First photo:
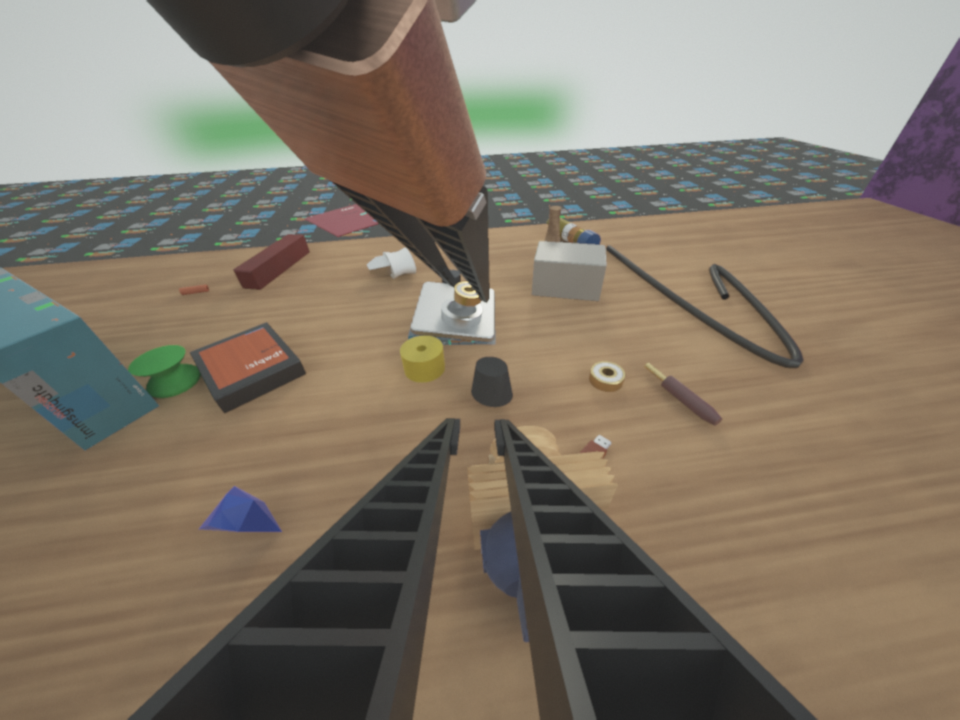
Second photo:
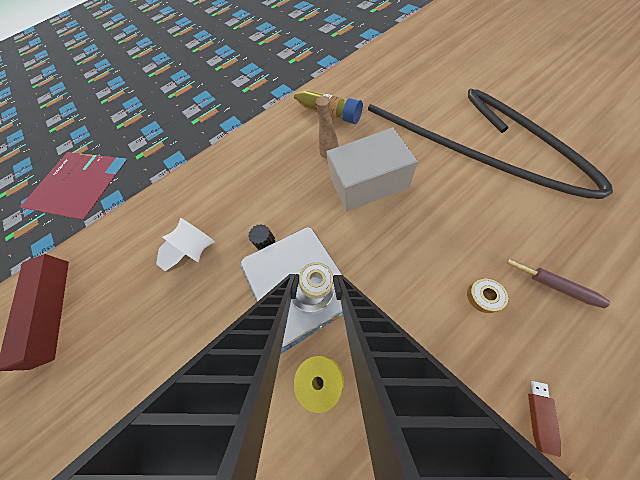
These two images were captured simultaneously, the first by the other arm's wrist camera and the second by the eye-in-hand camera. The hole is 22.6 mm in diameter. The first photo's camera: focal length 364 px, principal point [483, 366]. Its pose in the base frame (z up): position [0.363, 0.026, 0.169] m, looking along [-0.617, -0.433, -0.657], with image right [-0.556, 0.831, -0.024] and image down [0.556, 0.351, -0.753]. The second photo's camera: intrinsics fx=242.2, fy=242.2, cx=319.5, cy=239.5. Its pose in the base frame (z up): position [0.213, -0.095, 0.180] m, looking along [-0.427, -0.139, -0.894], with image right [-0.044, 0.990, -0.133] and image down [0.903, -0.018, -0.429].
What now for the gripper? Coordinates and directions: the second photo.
Swing the gripped piece's back end 3° left, pivoting on its leading end. Shift the gripped piece 3.8 mm left. Then push it straight in.

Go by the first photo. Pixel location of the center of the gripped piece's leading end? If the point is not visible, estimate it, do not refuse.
[467, 298]

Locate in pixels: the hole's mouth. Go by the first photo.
[462, 307]

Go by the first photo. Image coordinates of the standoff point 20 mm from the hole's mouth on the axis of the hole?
[464, 284]

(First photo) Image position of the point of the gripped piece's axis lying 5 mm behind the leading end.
[468, 292]

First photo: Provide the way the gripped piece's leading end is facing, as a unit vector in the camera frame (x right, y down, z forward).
[-0.15, 0.73, 0.67]

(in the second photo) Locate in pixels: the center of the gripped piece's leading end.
[315, 282]

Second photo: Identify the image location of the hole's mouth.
[310, 288]

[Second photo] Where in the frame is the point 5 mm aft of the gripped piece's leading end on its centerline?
[316, 279]

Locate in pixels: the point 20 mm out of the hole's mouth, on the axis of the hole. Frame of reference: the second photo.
[309, 277]

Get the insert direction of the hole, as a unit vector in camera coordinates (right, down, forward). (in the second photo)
[0.02, 0.49, 0.87]

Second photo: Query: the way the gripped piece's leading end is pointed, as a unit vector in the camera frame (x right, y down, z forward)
[-0.03, 0.49, 0.87]

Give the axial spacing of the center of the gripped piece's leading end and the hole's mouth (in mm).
9.5 mm

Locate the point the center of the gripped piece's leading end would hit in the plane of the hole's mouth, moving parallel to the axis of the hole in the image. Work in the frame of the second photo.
[316, 286]

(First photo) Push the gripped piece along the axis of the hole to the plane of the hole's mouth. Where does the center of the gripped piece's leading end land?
[466, 309]

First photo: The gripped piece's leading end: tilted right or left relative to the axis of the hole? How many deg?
left, 3°
